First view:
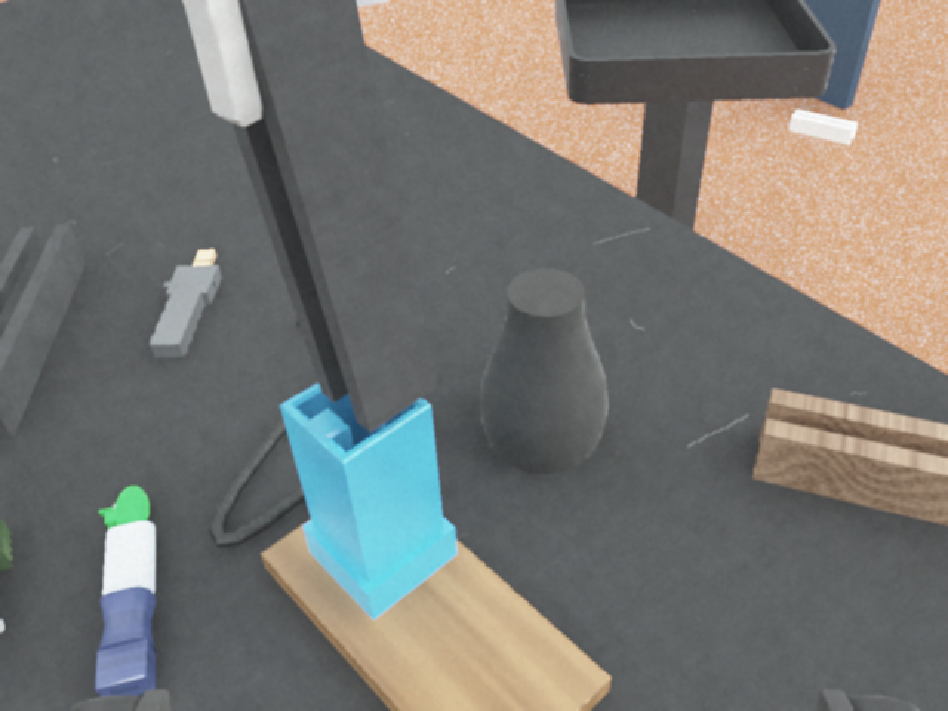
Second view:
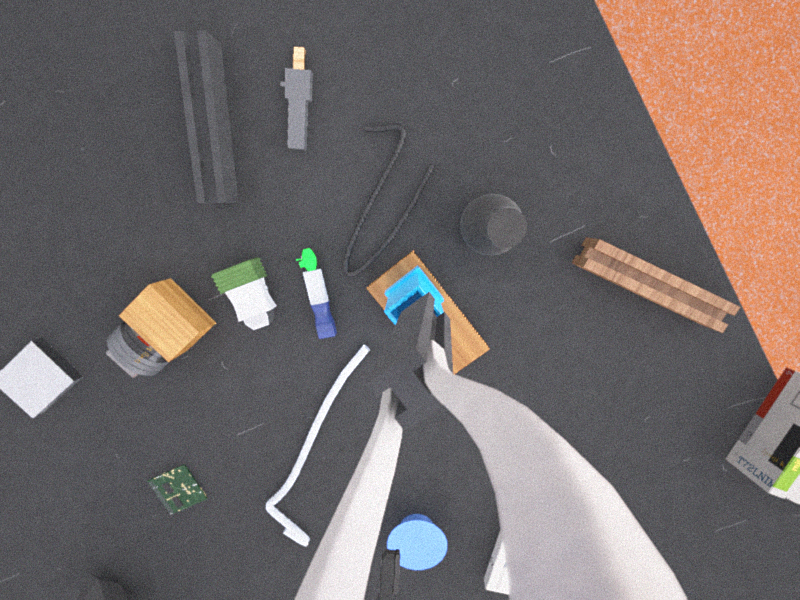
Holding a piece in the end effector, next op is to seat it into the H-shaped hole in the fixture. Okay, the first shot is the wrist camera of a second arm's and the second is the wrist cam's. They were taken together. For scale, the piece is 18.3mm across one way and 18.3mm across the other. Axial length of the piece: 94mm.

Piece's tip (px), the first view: (379, 389)
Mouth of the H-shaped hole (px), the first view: (354, 404)
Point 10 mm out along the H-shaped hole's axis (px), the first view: (348, 371)
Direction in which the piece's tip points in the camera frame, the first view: [0.12, 0.75, 0.65]
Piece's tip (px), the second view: (425, 315)
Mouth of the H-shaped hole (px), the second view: (415, 315)
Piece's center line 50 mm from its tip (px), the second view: (419, 344)
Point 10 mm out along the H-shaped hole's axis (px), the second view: (415, 320)
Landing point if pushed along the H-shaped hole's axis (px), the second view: (425, 313)
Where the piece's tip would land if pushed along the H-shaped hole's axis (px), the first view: (380, 399)
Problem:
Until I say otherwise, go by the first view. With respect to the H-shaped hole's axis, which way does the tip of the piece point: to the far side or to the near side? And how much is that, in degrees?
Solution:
Near side, 2.7°
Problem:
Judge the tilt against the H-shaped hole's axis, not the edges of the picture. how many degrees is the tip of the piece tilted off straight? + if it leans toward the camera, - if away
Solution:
+2.7°
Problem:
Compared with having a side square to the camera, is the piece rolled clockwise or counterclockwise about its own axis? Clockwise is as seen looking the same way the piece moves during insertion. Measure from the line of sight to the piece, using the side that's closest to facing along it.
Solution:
Counterclockwise
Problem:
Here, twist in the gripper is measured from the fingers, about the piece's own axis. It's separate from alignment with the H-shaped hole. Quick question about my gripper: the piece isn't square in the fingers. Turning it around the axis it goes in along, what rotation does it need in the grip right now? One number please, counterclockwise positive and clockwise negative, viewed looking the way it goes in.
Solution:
10.6°
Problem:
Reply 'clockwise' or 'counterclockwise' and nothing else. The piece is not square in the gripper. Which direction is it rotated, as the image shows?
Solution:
clockwise
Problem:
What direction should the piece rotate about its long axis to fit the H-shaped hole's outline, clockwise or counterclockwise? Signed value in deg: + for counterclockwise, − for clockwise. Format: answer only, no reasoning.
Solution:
0.5
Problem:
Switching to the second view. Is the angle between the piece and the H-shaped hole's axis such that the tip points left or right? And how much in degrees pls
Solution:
Right, 4.6°
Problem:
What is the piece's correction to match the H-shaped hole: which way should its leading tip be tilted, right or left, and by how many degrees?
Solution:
Left, 4.6 degrees
